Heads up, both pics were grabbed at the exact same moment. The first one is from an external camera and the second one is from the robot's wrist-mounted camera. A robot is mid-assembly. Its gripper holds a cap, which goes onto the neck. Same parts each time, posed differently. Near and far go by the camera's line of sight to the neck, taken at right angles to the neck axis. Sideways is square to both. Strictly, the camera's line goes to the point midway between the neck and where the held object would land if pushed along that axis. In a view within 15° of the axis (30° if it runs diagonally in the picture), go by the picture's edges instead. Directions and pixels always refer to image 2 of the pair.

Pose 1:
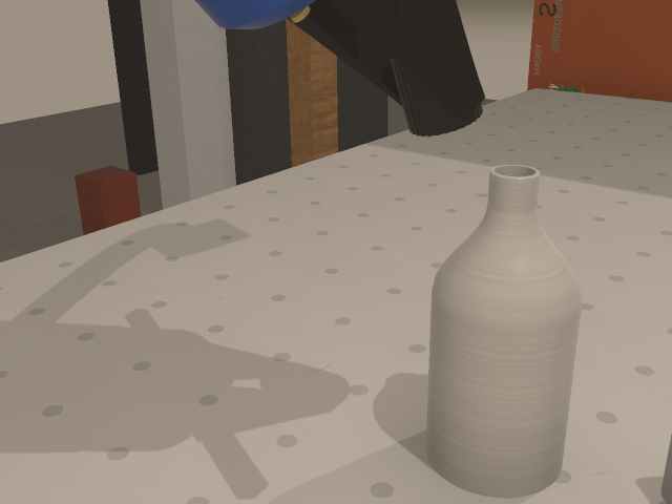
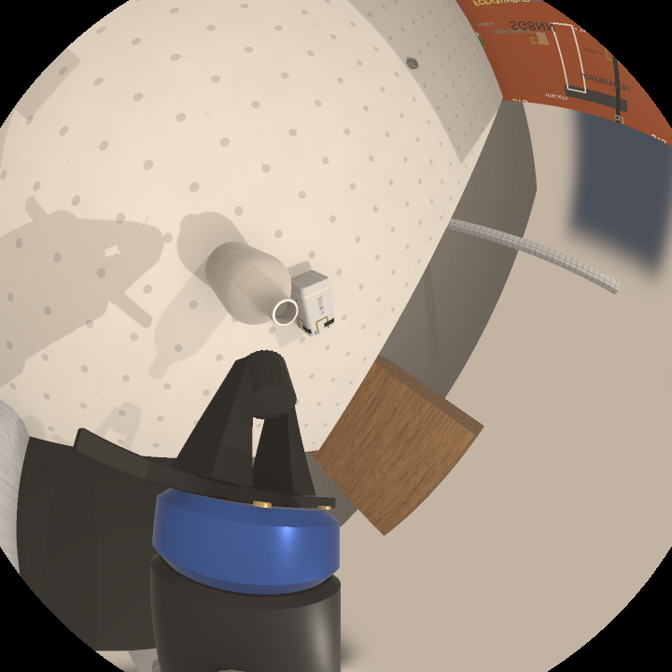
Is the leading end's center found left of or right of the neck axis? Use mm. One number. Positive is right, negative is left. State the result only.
-27.2
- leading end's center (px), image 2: (262, 367)
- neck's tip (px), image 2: (285, 312)
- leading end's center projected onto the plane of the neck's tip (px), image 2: (248, 348)
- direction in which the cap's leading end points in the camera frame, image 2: [-0.35, -0.60, 0.71]

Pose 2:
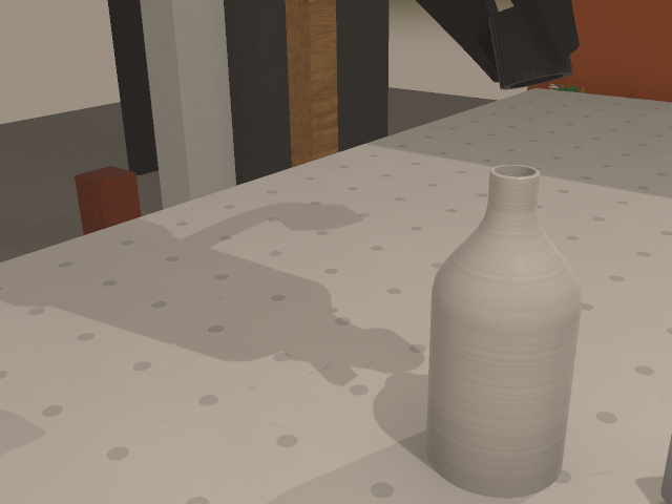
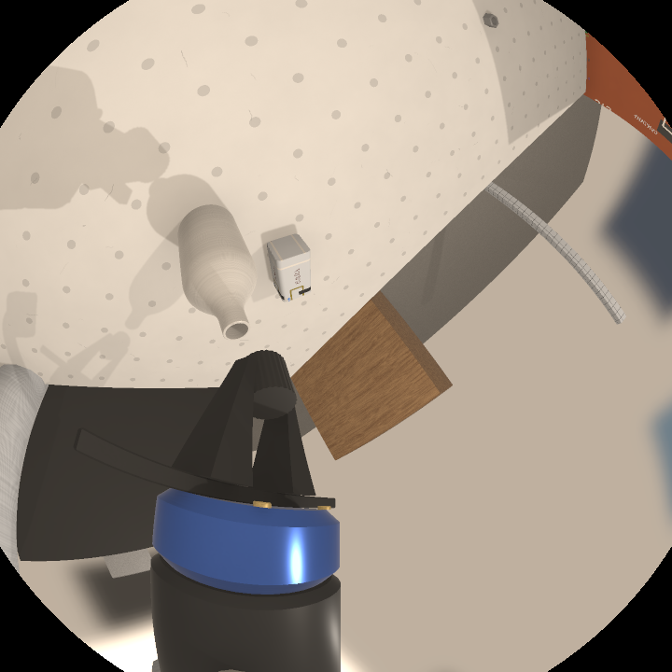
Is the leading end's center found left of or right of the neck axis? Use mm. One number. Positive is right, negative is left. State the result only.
5.5
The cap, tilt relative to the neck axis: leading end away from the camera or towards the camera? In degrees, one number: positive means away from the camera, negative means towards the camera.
19
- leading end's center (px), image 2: (262, 367)
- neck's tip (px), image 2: (236, 331)
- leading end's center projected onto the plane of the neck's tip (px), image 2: (245, 324)
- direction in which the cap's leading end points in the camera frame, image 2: [-0.35, -0.60, 0.71]

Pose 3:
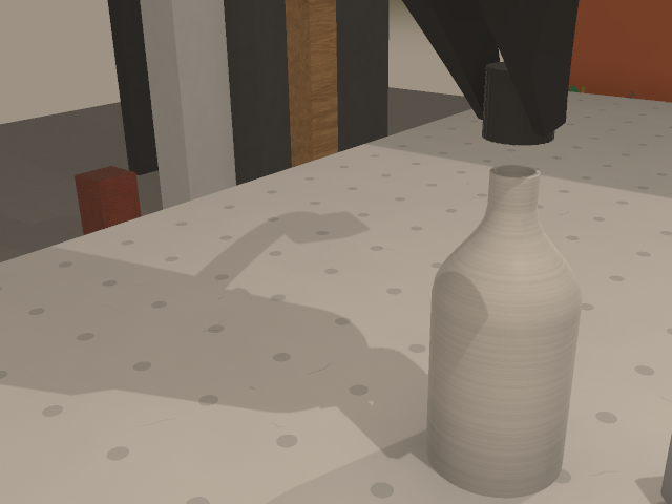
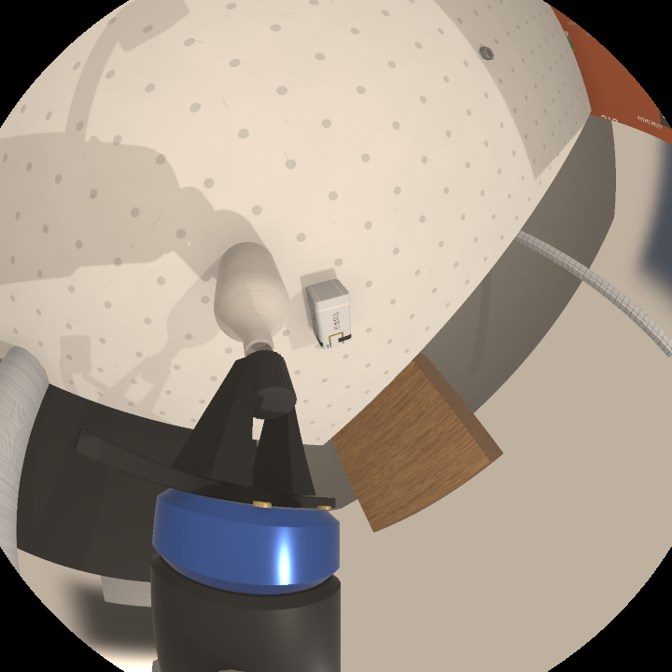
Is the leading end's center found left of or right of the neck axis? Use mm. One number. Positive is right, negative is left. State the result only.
0.0
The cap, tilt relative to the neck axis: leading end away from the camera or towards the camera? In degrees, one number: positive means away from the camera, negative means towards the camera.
0
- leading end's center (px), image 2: (262, 367)
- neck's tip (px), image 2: (259, 352)
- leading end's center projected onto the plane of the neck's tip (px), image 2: (259, 352)
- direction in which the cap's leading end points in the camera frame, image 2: [-0.35, -0.60, 0.71]

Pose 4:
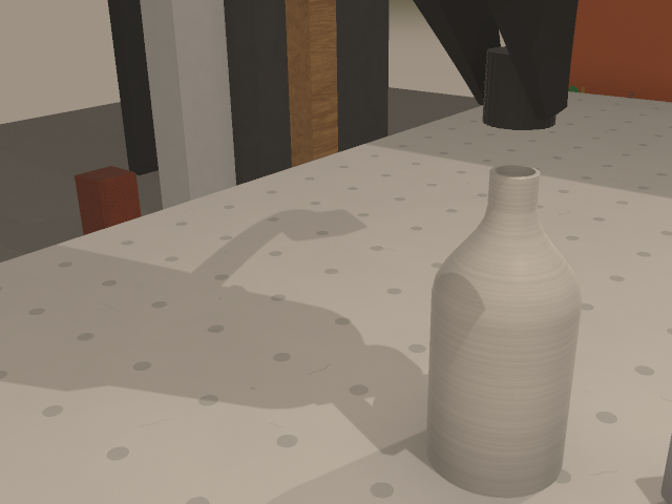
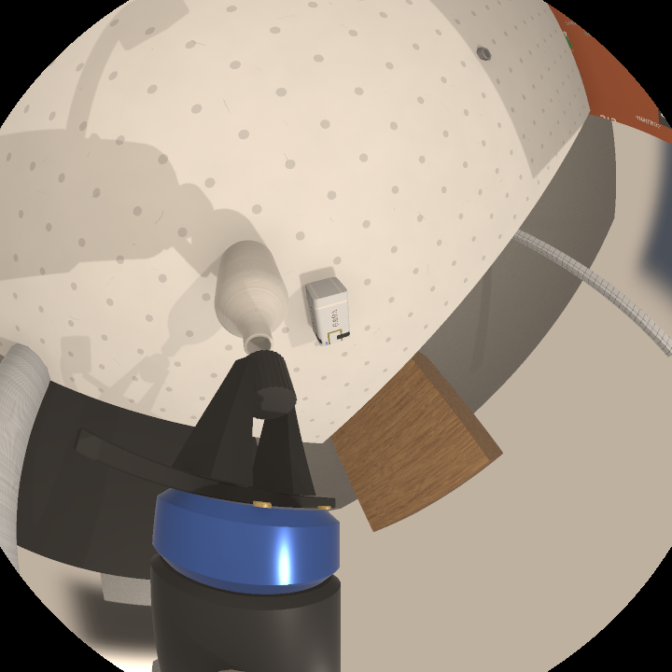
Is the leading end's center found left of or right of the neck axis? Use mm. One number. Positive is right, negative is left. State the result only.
-0.1
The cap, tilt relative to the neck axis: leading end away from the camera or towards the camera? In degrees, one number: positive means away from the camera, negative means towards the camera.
0
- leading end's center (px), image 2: (262, 367)
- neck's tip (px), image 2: (258, 346)
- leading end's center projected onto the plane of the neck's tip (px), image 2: (258, 346)
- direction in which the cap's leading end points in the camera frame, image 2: [-0.35, -0.60, 0.71]
